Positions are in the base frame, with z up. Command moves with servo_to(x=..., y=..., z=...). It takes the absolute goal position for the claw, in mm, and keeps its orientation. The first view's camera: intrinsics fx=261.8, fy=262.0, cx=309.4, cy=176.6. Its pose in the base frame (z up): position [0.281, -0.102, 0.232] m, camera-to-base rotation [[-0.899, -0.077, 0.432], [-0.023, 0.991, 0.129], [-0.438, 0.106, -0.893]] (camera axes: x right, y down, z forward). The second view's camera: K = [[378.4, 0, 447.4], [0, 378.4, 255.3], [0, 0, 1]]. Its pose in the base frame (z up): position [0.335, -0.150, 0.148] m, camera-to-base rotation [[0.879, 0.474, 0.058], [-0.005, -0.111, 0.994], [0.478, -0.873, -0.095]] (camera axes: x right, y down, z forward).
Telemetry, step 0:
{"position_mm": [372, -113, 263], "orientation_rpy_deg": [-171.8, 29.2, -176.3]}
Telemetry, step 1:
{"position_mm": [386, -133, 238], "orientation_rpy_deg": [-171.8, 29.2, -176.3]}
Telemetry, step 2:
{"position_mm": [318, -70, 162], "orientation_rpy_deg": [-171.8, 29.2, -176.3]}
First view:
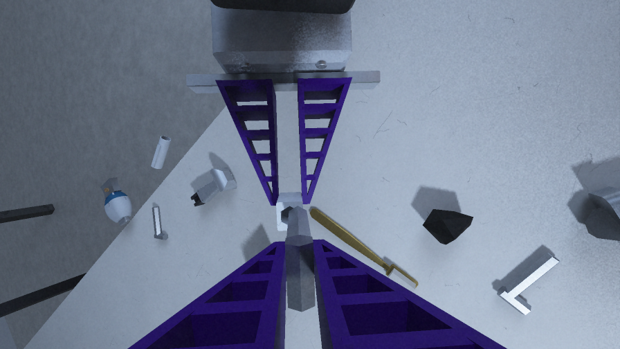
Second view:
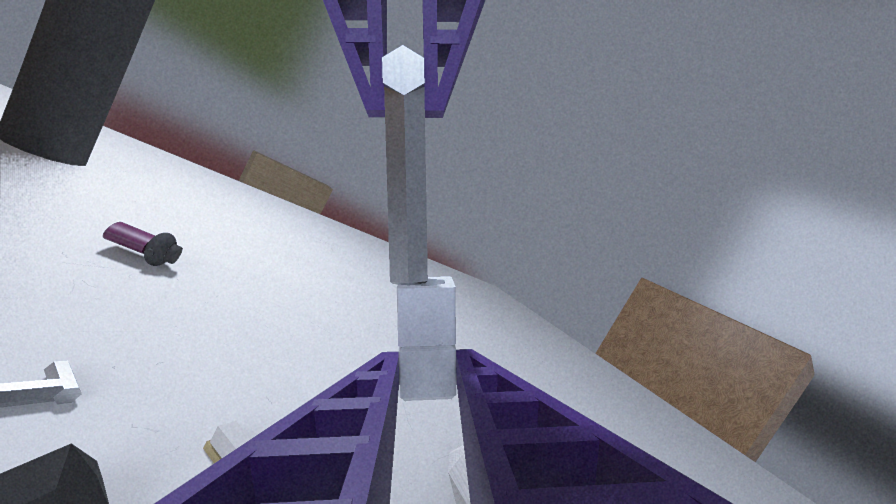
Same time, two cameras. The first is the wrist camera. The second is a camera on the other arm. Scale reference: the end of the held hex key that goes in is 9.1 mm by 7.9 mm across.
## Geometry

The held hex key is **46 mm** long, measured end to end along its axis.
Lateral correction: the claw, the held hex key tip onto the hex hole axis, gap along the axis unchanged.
servo_to(x=321, y=-70, z=164)
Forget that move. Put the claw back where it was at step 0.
servo_to(x=372, y=-113, z=263)
